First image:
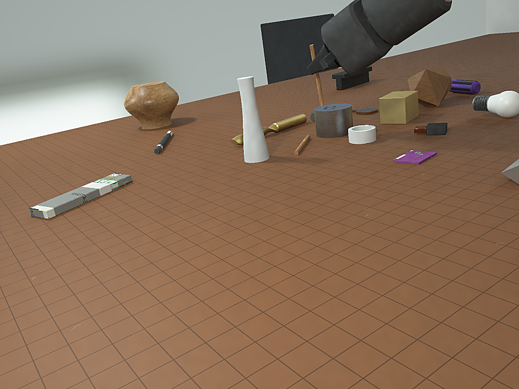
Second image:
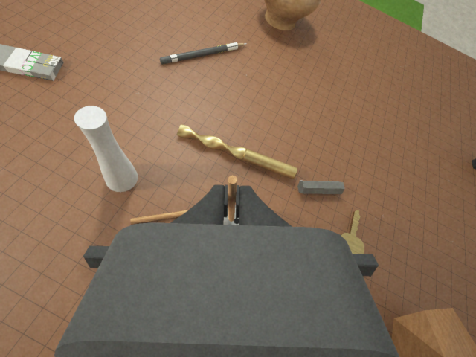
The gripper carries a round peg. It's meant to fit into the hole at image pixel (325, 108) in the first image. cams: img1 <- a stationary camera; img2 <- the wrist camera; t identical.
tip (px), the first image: (322, 105)
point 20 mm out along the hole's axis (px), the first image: (323, 90)
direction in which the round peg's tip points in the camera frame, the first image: [0.23, 0.85, 0.47]
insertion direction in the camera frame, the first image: [0.14, 0.93, 0.33]
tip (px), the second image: (231, 218)
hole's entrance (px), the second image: (236, 221)
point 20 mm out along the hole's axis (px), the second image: (243, 213)
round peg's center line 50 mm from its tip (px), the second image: (232, 193)
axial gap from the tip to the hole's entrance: 5.1 mm
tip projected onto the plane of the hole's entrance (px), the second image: (230, 220)
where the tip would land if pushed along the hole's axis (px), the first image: (323, 109)

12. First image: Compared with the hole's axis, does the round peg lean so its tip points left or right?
right

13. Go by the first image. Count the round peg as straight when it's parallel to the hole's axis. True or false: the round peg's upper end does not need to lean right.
false

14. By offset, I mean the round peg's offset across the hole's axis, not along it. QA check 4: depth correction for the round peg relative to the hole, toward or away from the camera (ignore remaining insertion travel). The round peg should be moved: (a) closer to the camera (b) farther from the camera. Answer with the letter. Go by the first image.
b

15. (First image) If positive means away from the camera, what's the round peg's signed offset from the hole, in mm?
-4.7 mm

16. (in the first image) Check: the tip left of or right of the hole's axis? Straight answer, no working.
left

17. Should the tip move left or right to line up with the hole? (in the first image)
right

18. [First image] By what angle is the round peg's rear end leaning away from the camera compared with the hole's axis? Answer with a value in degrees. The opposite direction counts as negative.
-10

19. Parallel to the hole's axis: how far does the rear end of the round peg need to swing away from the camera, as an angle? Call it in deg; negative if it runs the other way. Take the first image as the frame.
10

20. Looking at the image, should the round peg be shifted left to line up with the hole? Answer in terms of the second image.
No

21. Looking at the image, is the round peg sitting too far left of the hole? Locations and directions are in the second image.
Yes
